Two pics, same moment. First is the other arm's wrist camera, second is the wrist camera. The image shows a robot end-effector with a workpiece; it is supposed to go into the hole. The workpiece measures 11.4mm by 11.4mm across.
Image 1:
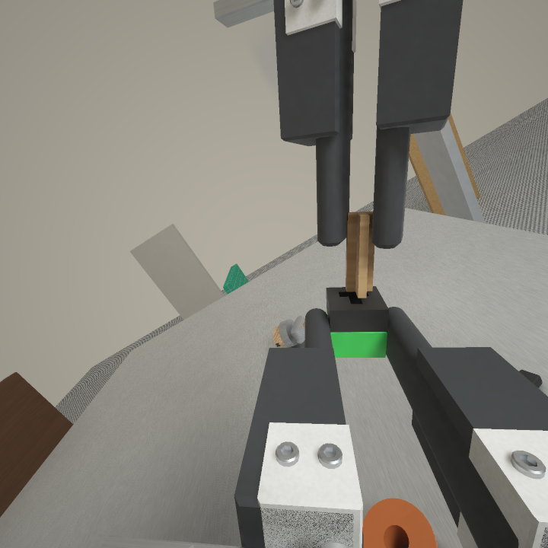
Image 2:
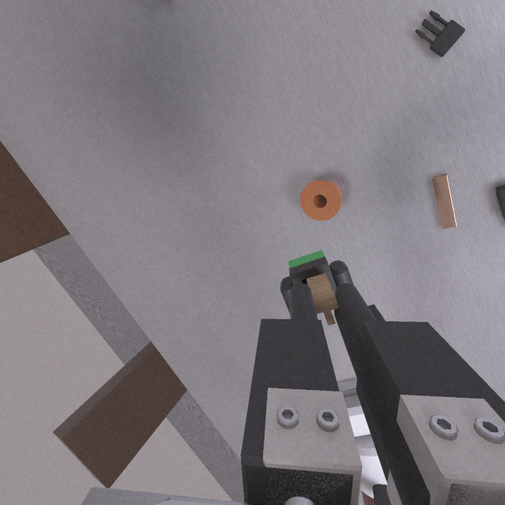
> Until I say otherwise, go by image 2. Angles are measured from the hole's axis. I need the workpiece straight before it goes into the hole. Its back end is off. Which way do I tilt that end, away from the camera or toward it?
Away from the camera.

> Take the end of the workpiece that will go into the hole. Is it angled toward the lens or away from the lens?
Away from the lens

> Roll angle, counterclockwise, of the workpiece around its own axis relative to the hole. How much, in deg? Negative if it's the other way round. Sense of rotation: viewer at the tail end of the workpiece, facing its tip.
-1

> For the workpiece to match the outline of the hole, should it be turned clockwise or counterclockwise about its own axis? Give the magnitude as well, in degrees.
Counterclockwise, 1°

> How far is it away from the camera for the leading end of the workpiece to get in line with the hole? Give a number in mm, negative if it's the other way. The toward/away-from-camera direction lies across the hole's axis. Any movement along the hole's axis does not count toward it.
1

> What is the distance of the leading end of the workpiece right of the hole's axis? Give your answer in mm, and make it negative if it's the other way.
2
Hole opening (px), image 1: [354, 297]
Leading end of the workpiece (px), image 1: [360, 293]
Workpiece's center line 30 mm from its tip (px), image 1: [362, 226]
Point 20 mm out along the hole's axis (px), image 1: [355, 254]
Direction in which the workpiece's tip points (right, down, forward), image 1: [0.06, 0.95, 0.31]
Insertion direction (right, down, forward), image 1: [0.08, 0.93, 0.35]
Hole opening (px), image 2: [314, 286]
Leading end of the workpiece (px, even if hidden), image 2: [318, 284]
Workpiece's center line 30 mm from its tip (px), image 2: [326, 309]
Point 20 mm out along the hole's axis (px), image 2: [319, 303]
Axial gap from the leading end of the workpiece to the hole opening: 1 mm
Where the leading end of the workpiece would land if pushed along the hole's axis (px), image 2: [318, 283]
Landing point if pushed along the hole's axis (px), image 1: [359, 296]
